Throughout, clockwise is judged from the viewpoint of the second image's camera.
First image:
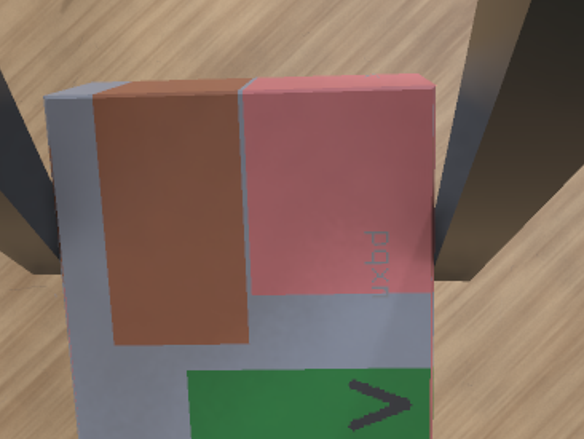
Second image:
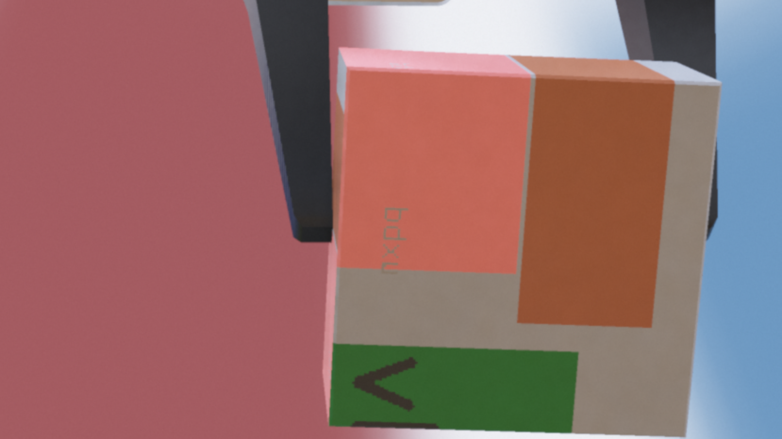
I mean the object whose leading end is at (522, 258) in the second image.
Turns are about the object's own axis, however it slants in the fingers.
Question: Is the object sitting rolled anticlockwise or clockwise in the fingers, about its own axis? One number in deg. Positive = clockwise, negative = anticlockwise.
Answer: 2

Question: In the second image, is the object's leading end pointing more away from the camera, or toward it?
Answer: toward
